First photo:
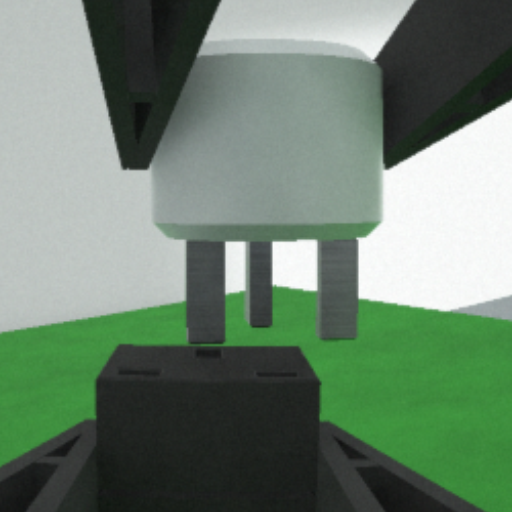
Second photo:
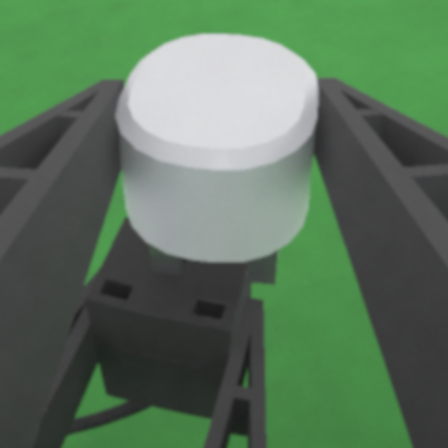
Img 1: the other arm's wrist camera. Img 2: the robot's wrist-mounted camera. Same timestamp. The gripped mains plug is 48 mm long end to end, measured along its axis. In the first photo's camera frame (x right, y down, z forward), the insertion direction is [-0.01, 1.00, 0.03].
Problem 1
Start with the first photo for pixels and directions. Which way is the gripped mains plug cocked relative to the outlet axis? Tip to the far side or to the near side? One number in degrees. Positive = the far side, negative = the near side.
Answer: 0
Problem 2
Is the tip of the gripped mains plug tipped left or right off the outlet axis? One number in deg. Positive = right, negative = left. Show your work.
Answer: Tip at (263, 331)
30 mm back along its center line: (263, 161)
If it were straight, that would be at (266, 161)
The difference has a component of 2.8 px left
At about 5.69 px/mm, that's 2.8 / 5.69 = 0.5 mm
Its back end leans asin(0.5 / 30) = 1° that way, so its tip points right
Final answer: 1
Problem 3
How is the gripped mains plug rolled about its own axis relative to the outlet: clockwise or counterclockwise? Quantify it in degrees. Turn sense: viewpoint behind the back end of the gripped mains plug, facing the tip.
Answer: Counterclockwise, 4°
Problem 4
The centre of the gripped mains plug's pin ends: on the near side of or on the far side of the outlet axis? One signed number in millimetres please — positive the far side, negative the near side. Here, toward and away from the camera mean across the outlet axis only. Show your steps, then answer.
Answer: The first photo: tip at (263, 331), outlet at (208, 360)
The second photo: tip at (220, 244), outlet at (173, 269)
Let g be the gap along the axis, d the offset away from the first photo's camera, and s the offset to the right in the first photo
s ≈ 9.5 mm
In the first photo it looks 5.3 mm out along the axis: 0.98 g + 0.2 d - 0.01 s = 5.3
In the second photo it looks 5.7 mm out along the axis: 0.64 g + 0.73 d - 0.26 s = 5.7
Solving: g = 3.9 mm, d = 7.8 mm
Final answer: 7.8
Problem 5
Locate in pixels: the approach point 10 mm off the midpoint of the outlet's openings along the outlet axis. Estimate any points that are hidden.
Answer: (208, 302)
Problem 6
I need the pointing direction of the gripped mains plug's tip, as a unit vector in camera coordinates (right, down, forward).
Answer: [0.01, 1.00, 0.04]
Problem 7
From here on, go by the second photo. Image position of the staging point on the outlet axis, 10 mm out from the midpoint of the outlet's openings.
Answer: (171, 242)
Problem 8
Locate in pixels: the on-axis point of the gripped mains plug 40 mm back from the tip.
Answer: (219, 116)
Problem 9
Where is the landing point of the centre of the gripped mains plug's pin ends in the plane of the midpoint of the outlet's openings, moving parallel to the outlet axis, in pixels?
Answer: (220, 254)
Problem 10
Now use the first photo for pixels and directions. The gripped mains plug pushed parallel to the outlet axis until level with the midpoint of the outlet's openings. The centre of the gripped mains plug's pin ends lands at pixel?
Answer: (263, 352)
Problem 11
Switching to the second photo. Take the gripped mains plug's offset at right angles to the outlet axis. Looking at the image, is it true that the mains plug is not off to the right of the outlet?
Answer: No
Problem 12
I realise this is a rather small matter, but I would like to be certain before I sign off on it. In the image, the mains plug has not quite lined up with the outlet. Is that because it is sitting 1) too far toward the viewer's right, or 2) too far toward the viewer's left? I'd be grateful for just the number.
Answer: 1
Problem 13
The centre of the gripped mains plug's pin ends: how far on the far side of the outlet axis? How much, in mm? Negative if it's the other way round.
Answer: 4.8
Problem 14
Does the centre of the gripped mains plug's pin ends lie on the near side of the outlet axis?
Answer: No
